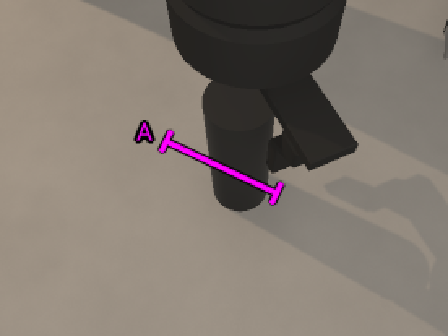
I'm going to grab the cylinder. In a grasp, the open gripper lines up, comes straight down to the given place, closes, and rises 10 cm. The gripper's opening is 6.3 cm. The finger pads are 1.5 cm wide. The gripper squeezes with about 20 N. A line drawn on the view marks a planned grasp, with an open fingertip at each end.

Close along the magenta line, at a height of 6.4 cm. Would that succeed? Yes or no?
No
